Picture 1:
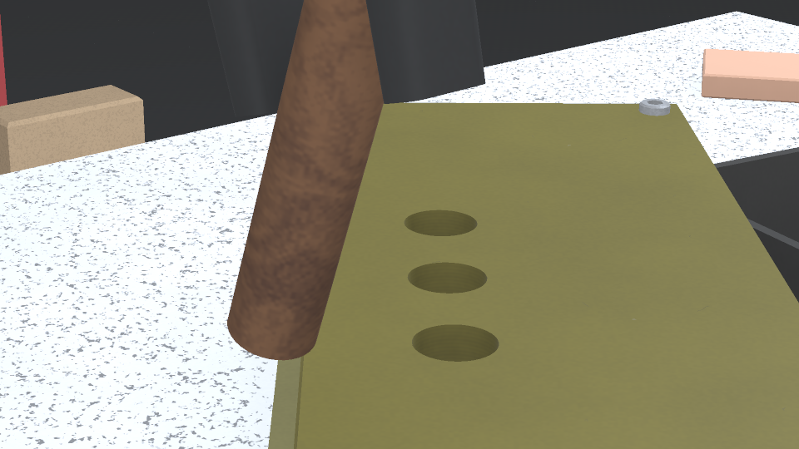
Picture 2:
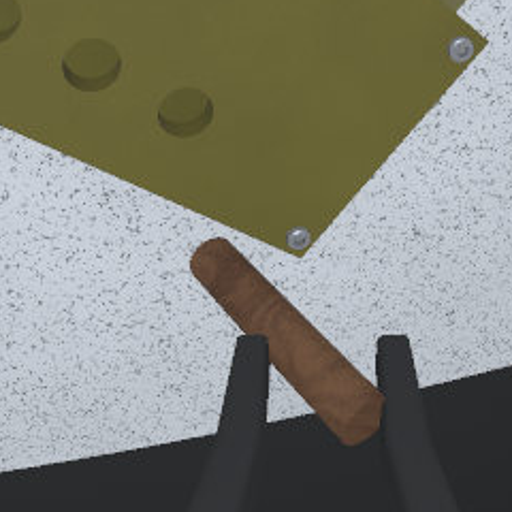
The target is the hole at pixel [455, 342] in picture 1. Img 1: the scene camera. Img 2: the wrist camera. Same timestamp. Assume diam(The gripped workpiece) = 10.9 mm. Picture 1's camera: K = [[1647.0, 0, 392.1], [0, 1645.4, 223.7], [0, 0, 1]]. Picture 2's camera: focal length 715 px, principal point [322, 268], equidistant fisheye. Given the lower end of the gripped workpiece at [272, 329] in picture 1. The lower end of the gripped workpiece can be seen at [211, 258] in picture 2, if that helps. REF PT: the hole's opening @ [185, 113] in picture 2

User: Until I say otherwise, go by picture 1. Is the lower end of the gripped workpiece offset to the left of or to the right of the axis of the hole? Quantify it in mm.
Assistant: left, 23.0 mm
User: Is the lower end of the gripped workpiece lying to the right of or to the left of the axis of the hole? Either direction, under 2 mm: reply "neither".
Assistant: left
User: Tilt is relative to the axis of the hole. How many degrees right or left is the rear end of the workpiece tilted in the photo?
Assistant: 13° right.
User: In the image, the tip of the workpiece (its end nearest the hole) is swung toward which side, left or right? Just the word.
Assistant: left
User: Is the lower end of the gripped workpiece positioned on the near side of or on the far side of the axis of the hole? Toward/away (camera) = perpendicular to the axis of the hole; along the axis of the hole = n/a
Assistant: near side
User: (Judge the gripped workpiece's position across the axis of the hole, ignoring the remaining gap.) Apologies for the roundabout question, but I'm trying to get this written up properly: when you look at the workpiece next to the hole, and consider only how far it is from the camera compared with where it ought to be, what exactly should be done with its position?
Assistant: Move it farther from the camera
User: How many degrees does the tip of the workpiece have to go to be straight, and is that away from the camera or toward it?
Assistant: 15°, toward the camera
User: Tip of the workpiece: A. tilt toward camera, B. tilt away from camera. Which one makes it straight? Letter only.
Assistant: A
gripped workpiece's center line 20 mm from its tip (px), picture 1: [307, 195]
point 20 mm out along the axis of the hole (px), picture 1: [458, 201]
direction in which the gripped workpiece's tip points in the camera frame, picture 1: [-0.24, 0.79, 0.57]
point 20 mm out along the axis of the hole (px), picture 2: [199, 164]
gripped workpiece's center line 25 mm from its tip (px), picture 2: [274, 325]
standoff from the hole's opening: 11.1 mm
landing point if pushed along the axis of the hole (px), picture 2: [203, 228]
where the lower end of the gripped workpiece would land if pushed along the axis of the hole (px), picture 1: [273, 412]
